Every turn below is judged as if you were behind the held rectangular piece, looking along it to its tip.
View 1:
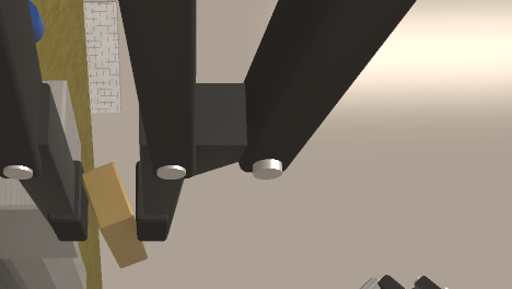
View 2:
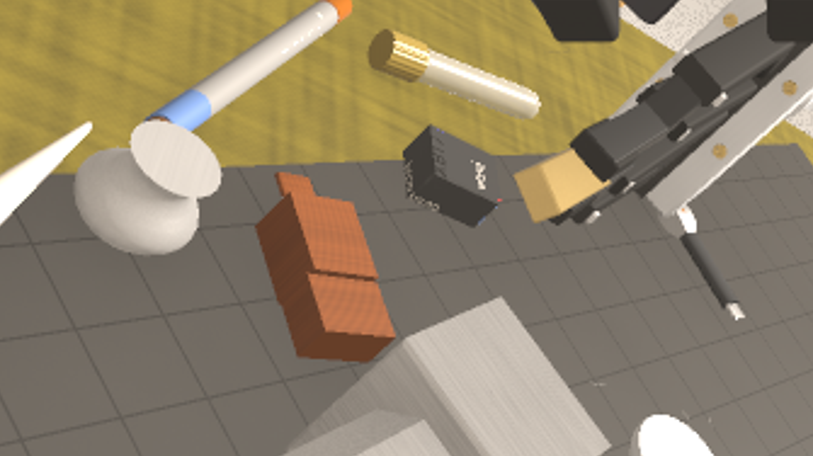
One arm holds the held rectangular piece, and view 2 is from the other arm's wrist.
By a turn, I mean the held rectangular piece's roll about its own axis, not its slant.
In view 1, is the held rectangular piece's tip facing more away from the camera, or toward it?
Away

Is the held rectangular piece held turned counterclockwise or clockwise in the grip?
Counterclockwise
